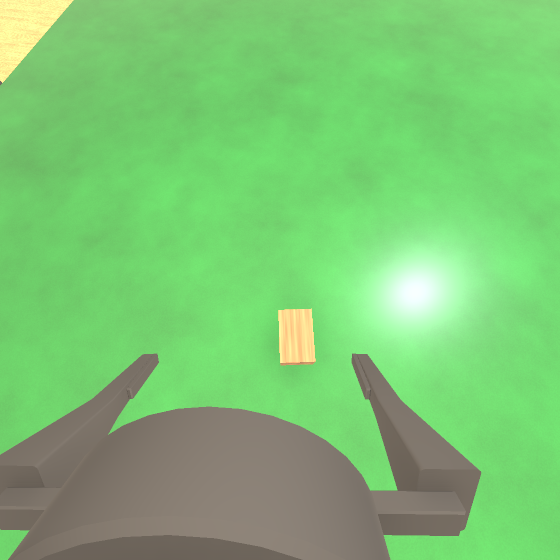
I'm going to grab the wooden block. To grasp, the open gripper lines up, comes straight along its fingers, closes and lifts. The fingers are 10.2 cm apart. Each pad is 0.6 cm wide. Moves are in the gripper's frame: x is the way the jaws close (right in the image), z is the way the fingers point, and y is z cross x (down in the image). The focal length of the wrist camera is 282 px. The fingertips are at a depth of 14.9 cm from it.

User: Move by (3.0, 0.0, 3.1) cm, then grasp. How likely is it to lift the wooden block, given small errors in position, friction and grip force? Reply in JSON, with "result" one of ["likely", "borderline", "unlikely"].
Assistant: {"result": "borderline"}
